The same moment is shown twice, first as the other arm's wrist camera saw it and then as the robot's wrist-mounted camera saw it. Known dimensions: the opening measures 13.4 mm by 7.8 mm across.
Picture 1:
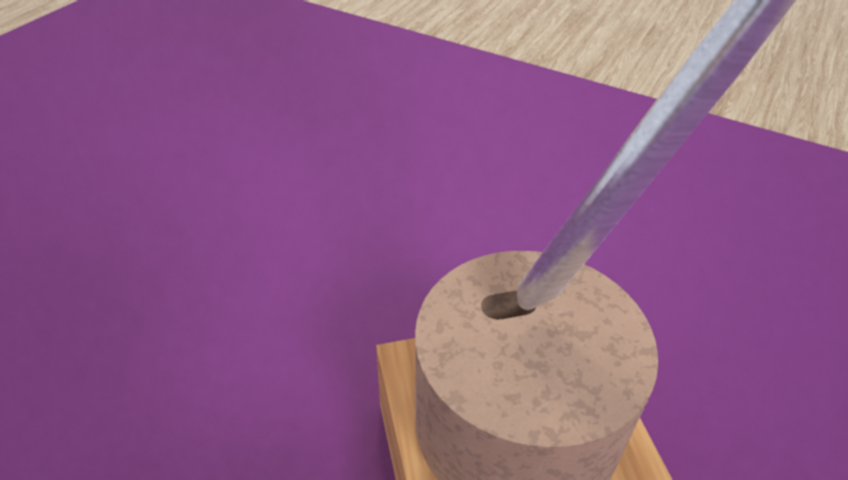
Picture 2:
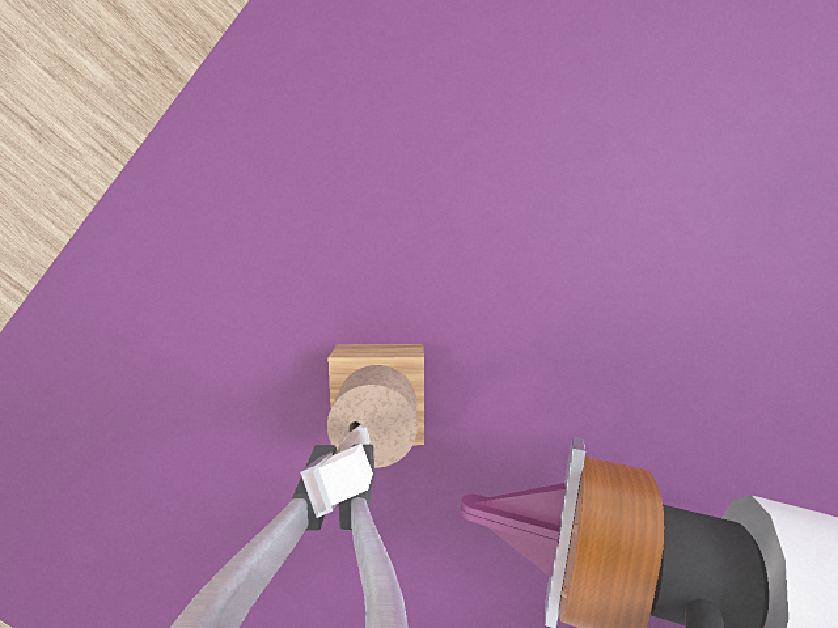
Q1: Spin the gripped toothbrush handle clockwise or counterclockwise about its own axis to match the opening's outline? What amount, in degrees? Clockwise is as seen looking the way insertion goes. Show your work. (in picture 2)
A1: Across its leading end, its midline runs from (361, 428) to (365, 440)
Matched to the opening, that would run from (363, 428) to (363, 440)
So it's rolled about 22° counterclockwise
=> clockwise, 22 degrees
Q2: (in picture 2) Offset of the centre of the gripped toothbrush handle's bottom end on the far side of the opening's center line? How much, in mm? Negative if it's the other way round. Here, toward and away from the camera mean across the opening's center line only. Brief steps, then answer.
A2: Picture 2: leading end at (363, 434), opening at (355, 431)
Picture 1: leading end at (529, 301), opening at (508, 304)
Let g be the gap along the axis, d the offset away from picture 2's camera, and s the offset to the right in picture 2
s ≈ 4.9 mm
In picture 2 it looks 0.2 mm out along the axis: 0.47 g + 0.88 d - 0.02 s = 0.2
In picture 1 it looks 1.4 mm out along the axis: 0.65 g - 0.13 d - 0.75 s = 1.4
Solving: g = 7.1 mm, d = -3.5 mm
=> -3.5
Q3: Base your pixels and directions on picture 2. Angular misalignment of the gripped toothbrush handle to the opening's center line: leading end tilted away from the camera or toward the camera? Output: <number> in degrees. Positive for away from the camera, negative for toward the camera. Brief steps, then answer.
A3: Leading end at (363, 434)
50 mm back along its center line: (355, 443)
If it were straight, that would be at (351, 486)
The difference has a component of 37.3 px toward the camera
At about 1.95 px/mm, that's 37.3 / 1.95 = 19.1 mm
Its rear end leans asin(19.1 / 50) = 22° that way, so its leading end points away from the camera
=> 22
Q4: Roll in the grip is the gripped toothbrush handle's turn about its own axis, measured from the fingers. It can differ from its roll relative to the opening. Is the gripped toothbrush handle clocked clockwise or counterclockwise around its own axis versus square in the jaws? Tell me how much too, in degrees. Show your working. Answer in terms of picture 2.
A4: Across its leading end, its midline runs from (361, 428) to (365, 440)
Square in the fingers, that would run from (363, 428) to (363, 440)
So it's rolled about 22° counterclockwise
=> counterclockwise, 22 degrees
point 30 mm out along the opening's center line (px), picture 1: (524, 209)
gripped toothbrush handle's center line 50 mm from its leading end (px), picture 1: (670, 122)
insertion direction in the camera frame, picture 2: [-0.01, -0.20, 0.98]
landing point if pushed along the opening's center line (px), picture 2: (365, 428)
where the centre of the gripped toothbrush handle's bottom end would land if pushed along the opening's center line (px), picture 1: (525, 321)
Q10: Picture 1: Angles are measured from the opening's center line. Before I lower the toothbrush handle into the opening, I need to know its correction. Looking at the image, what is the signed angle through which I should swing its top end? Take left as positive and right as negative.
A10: 21°
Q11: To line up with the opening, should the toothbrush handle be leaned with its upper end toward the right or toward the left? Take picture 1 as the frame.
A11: Its upper end should be leaned toward the left.
